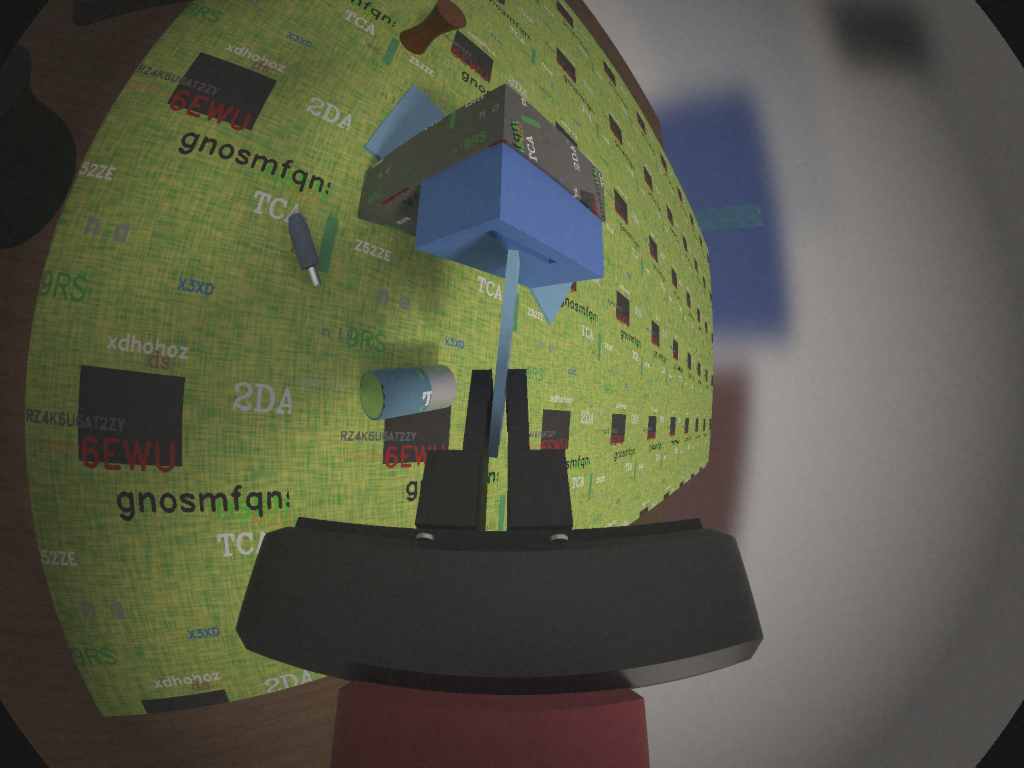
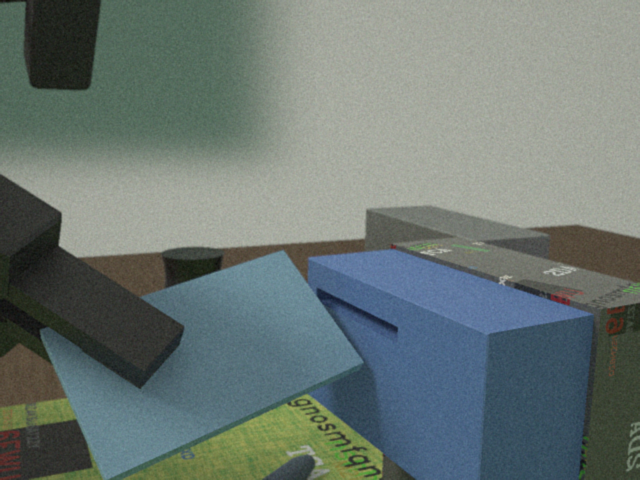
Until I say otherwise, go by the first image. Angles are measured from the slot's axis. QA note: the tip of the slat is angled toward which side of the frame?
Right
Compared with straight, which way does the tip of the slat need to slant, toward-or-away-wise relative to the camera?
Away from the camera
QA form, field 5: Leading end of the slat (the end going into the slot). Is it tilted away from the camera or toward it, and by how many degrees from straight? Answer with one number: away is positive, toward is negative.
-10.8°
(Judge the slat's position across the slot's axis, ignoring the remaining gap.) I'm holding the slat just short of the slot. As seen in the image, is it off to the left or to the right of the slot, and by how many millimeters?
To the left, 3.9 mm
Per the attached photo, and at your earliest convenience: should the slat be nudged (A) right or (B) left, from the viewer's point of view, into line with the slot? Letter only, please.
A
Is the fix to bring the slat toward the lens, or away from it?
Away from the lens, 6.4 mm.
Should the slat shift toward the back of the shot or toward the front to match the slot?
Toward the back
